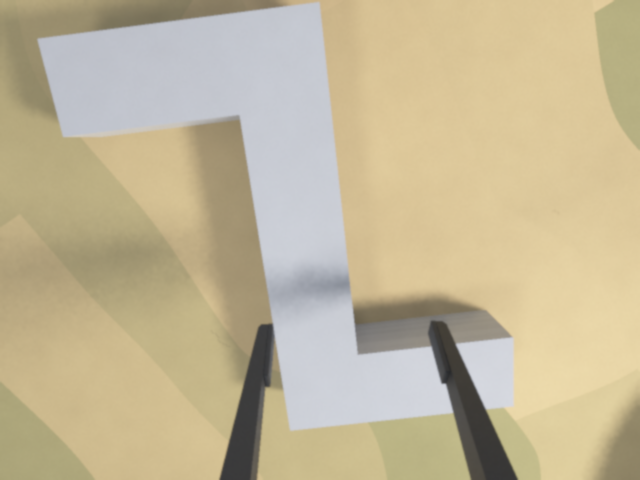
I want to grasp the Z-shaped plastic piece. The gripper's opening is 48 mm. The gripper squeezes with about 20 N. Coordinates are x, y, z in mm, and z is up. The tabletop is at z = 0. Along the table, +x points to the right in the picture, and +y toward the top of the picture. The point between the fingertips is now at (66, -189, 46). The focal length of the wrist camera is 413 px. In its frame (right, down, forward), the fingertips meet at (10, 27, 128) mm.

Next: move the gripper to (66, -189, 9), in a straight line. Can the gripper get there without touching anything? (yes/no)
no

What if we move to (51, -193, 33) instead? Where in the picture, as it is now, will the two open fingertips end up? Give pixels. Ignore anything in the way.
(234, 321) and (374, 319)

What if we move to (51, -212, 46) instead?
(227, 395) and (376, 392)

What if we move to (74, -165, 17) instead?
(301, 231) and (433, 229)

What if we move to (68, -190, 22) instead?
(286, 302) and (417, 299)
